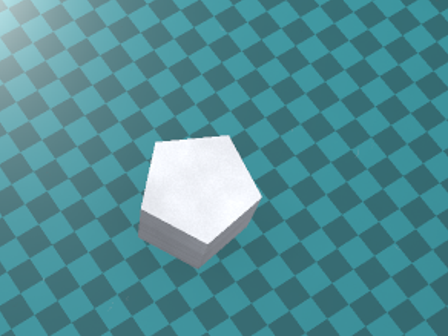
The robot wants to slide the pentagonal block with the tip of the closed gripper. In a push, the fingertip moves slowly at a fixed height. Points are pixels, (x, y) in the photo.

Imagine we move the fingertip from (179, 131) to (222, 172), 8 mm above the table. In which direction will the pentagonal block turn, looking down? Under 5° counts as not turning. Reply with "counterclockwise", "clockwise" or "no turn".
clockwise
